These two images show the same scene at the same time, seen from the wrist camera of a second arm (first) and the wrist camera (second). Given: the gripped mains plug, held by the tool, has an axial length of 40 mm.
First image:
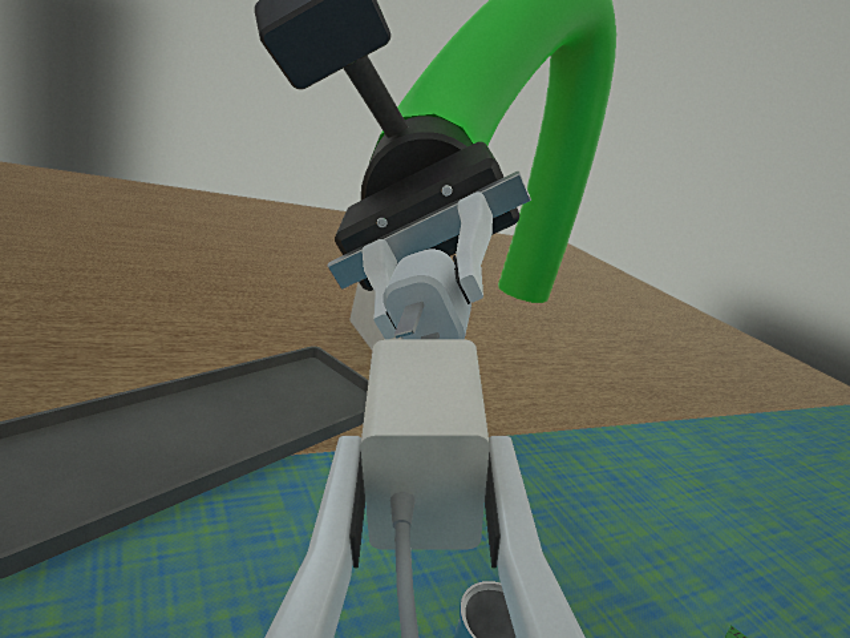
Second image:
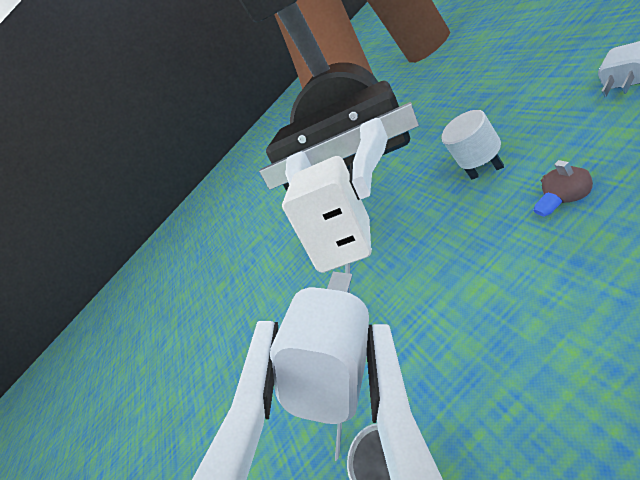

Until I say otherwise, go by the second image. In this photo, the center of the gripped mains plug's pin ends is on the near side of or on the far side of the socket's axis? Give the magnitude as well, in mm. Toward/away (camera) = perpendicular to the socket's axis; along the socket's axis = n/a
7.6 mm to the far side
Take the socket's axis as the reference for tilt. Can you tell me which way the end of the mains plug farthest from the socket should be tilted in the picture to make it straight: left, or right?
Right
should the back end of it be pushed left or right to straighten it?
right
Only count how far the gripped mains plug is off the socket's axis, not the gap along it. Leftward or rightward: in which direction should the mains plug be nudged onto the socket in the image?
Leftward
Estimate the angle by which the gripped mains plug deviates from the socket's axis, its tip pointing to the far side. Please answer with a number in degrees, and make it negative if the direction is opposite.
-5
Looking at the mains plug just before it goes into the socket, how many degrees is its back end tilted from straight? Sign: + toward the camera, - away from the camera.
-5°
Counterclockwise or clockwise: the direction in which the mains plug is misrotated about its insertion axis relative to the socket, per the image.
clockwise
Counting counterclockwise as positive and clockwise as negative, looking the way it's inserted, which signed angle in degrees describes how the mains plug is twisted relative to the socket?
-24°
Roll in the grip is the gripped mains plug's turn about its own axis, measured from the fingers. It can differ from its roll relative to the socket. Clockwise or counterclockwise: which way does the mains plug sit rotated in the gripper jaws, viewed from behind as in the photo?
Counterclockwise
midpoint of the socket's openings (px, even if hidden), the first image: [406, 397]
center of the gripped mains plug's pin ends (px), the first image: [412, 351]
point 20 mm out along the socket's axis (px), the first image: [408, 349]
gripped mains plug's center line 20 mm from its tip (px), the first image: [424, 316]
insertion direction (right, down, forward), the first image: [0.00, 0.55, -0.83]
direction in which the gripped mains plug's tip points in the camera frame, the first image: [-0.18, 0.54, -0.82]
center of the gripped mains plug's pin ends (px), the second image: [342, 289]
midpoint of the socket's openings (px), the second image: [339, 227]
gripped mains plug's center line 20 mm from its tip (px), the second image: [329, 332]
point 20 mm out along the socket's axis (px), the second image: [337, 253]
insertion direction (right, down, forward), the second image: [0.08, -0.47, 0.88]
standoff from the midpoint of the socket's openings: 30.0 mm
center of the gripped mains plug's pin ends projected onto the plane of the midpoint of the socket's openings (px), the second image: [344, 245]
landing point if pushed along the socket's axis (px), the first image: [410, 420]
